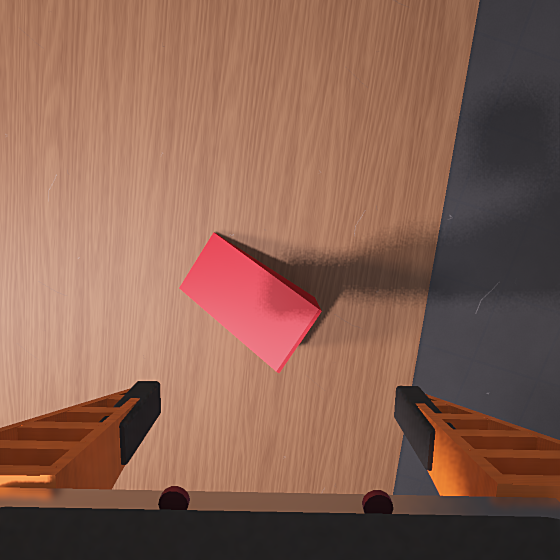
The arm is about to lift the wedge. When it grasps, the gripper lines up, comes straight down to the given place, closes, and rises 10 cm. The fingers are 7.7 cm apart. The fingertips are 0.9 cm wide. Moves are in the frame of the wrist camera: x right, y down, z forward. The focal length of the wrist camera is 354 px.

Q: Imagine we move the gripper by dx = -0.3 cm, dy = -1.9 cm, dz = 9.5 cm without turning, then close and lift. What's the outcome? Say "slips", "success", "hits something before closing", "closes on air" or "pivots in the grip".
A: slips
